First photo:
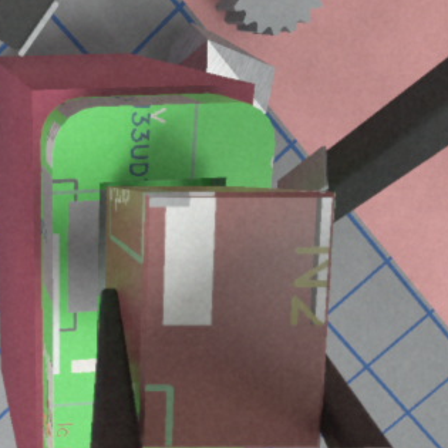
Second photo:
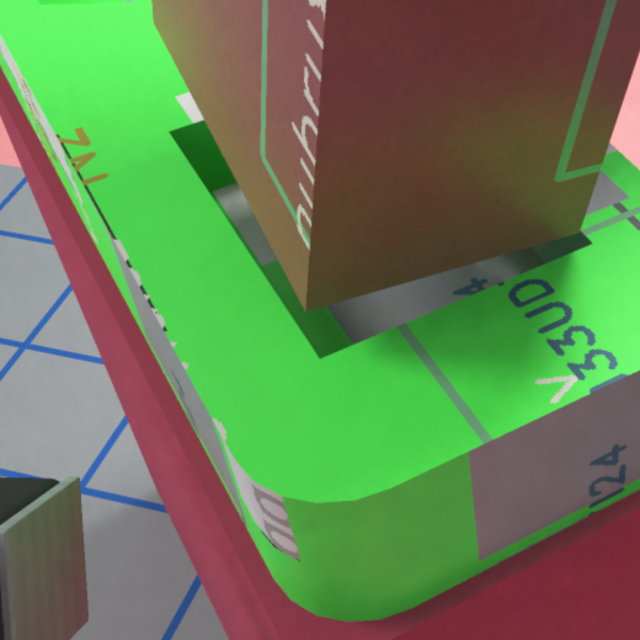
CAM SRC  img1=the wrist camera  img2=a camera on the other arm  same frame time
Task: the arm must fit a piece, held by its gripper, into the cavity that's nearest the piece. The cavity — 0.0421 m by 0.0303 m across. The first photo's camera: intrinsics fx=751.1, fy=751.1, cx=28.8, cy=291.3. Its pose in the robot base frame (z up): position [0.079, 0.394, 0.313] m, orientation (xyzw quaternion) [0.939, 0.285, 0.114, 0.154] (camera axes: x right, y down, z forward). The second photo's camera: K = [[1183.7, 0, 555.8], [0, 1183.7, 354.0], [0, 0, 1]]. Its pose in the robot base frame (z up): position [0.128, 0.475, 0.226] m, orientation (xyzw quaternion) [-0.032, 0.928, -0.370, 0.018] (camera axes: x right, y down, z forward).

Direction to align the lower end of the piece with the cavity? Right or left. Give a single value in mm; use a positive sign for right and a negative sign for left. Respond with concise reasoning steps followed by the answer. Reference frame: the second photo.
Leading end at (361,131), cavity at (369,184)
Gap along the axis ≈ 7.0 mm
Pushed straight in, it lands at (369,184)
Its miss has a component of 0.2 px right
Scale that way ≈ 9.34 px/mm
Offset = 0.2 / 9.34 = 0.0 mm
=> 0.0
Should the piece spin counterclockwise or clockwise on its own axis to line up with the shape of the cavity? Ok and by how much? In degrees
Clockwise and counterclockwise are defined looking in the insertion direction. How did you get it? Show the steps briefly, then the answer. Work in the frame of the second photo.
Across its leading end, its midline runs from (231,160) to (478,105)
Matched to the cavity, that would run from (232,162) to (477,102)
So it's rolled about 2° clockwise
=> Counterclockwise, 2°
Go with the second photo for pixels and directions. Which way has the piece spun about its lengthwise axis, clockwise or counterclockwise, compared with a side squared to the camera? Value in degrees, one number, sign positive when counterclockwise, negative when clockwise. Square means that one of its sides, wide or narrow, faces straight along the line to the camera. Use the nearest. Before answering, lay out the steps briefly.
Across its leading end, its midline runs from (231,160) to (478,105)
Square to the camera, that would run from (223,112) to (493,149)
So it's rolled about 28° counterclockwise
=> 28
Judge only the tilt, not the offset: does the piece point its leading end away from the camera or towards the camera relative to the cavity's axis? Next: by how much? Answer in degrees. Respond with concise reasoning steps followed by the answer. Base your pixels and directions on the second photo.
If it were straight, the piece would be seen about 55° from end-on
It's seen about 47° from end-on
Its tail end leans 55 - 47 = 8° towards the camera, so its leading end points away from the camera
=> Away, 8°
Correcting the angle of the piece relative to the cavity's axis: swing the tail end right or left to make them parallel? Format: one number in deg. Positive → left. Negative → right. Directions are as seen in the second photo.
11
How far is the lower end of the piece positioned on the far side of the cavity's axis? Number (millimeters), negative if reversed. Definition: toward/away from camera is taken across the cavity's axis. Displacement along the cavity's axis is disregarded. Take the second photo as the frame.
0.0
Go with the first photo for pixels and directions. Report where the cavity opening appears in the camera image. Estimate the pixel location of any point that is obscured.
(159,265)
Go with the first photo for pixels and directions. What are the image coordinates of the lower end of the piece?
(168,275)
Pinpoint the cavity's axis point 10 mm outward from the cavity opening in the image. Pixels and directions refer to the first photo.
(171,279)
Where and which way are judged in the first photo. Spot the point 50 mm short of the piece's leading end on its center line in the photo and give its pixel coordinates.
(221,314)
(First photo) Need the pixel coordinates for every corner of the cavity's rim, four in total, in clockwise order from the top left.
(99,182), (226,177), (213,340), (96,348)
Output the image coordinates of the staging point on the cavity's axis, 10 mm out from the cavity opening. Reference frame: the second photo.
(357,106)
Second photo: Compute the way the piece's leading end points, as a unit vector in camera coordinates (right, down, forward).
[-0.21, 0.59, 0.78]
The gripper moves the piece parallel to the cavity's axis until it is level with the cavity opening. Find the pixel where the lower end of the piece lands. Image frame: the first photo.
(159,265)
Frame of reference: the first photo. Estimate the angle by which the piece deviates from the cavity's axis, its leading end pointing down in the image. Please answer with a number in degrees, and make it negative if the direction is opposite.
12
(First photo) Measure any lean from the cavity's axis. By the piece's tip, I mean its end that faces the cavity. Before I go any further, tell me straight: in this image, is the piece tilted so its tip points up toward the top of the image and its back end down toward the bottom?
No
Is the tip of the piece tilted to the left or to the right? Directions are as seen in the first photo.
The tip is tilted to the right.
